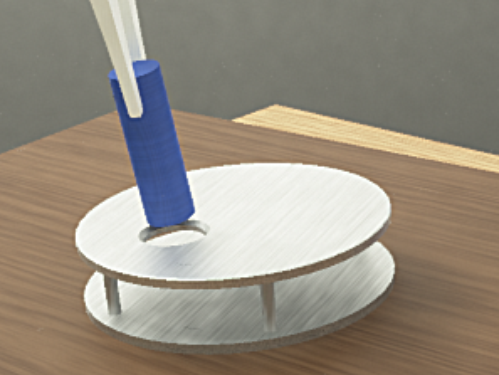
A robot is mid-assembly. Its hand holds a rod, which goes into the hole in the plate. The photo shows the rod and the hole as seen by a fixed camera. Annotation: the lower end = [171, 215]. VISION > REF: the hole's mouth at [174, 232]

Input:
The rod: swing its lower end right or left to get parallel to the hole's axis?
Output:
Left

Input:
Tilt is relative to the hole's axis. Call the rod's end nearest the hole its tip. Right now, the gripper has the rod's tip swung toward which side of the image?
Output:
Right

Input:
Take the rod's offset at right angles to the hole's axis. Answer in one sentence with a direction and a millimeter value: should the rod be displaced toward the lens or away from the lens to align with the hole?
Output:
It should be displaced 5 mm toward the lens.

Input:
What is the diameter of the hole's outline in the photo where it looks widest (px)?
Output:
62

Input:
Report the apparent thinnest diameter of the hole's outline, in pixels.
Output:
22

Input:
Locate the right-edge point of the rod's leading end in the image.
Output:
[195, 209]

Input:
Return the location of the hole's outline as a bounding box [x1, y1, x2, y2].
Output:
[143, 220, 205, 244]

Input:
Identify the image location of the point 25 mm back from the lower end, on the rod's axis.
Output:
[155, 154]

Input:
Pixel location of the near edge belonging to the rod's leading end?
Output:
[172, 225]

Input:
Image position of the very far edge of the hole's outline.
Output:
[172, 221]

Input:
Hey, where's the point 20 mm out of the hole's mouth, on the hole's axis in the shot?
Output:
[167, 181]

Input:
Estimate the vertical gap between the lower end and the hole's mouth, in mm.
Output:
5

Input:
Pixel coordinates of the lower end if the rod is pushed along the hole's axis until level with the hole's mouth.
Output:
[172, 227]

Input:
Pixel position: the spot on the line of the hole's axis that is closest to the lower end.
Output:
[172, 220]
